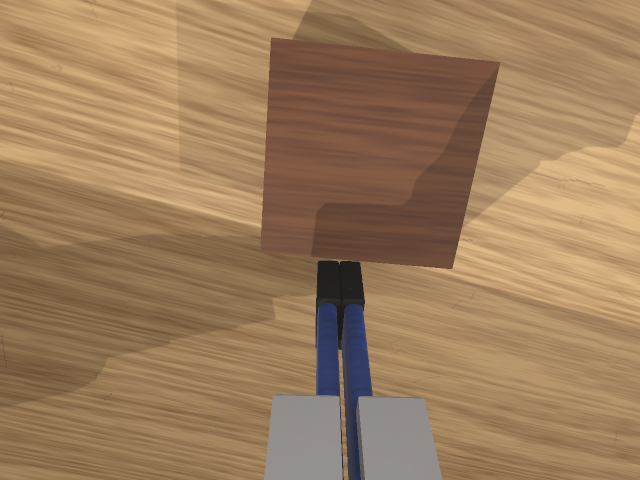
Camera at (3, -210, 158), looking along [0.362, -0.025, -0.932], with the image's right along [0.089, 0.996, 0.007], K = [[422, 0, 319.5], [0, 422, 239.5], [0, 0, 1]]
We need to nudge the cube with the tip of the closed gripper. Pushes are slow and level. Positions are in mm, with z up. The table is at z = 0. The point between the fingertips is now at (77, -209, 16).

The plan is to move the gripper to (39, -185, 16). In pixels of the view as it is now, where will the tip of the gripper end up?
(400, 181)

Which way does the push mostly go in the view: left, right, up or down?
up

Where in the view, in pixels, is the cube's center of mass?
(360, 148)

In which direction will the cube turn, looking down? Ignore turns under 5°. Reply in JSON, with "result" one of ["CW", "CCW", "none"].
{"result": "CCW"}

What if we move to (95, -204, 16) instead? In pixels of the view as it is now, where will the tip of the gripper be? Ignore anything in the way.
(352, 325)
